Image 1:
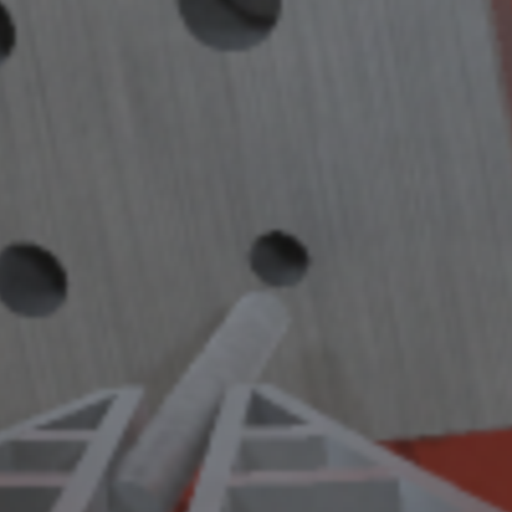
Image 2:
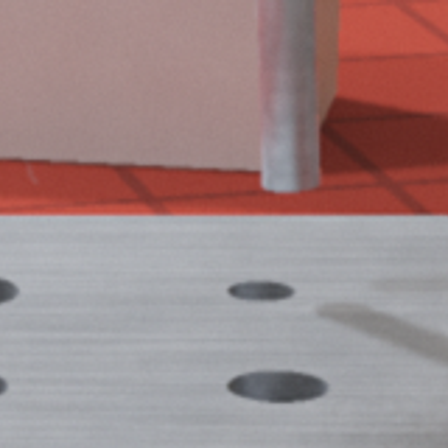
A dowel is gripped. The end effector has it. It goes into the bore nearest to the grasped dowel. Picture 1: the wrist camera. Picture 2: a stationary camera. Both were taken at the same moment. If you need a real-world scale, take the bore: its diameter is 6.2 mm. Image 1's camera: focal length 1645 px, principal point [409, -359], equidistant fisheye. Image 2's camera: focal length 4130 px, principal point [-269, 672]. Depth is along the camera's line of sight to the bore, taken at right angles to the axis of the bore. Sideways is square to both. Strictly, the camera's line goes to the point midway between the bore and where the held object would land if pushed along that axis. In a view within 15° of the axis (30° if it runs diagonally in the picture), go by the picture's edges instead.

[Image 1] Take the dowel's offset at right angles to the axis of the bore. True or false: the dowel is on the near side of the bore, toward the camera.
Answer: False
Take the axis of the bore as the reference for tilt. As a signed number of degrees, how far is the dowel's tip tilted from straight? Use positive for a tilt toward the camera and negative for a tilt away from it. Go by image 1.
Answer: -3°
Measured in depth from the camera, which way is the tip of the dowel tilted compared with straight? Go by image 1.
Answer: Away from the camera
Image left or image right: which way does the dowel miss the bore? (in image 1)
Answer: Image right
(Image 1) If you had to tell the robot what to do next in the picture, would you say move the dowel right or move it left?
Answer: I'd say move it left.
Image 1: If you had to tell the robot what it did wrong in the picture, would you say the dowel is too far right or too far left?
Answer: I'd say it's too far right.
